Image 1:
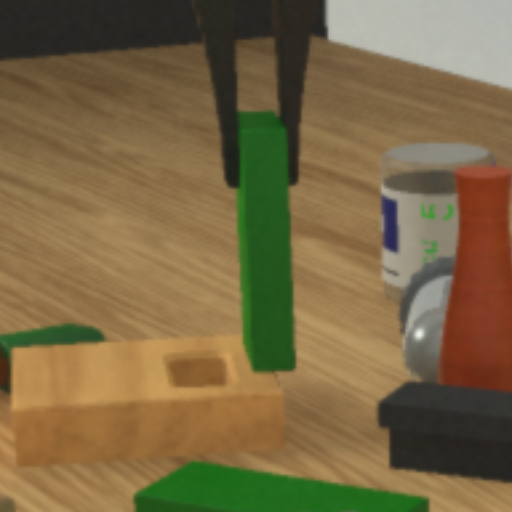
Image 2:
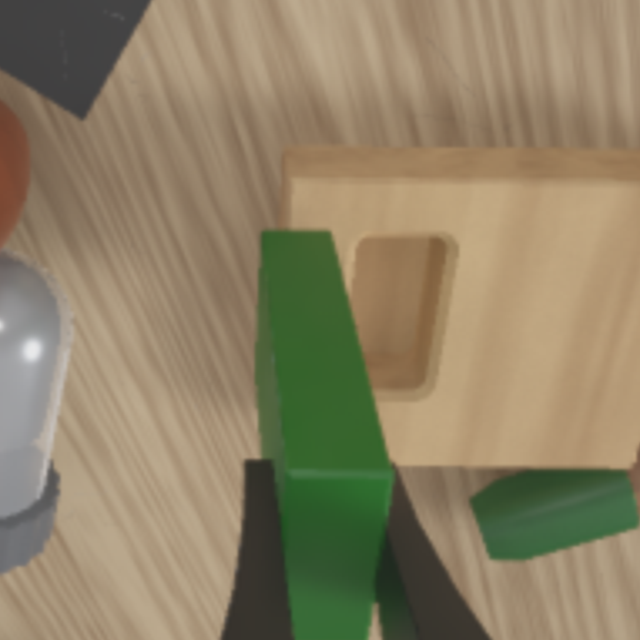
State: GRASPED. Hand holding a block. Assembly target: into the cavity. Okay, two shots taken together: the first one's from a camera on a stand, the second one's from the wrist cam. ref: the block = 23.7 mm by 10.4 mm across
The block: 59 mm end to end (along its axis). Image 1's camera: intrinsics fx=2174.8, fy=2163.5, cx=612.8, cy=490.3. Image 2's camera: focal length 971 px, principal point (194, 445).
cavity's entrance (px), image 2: (393, 321)
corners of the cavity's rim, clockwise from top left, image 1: (168, 354), (223, 351), (234, 382), (175, 386)

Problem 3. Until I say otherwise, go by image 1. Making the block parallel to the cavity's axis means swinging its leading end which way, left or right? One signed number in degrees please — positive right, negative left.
0
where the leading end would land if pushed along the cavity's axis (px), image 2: (290, 294)
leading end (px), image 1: (269, 358)
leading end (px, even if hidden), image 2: (291, 302)
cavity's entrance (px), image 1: (200, 368)

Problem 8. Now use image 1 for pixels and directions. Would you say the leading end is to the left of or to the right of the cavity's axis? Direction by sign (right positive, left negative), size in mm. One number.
16.8

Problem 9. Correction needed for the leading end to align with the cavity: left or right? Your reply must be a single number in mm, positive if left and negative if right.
16.8
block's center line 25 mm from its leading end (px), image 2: (304, 390)
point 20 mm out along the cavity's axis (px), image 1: (196, 290)
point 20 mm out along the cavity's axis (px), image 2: (415, 389)
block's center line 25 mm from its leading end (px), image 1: (265, 259)
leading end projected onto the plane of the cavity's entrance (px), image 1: (269, 369)

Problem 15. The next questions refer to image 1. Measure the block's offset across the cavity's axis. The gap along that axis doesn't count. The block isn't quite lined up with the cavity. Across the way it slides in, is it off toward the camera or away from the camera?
toward

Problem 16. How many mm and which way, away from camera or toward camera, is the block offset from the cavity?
3.2 mm toward the camera.

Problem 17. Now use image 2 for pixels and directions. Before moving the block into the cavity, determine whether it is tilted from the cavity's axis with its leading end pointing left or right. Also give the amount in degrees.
0 deg

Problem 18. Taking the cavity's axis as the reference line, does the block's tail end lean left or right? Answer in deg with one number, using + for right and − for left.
0
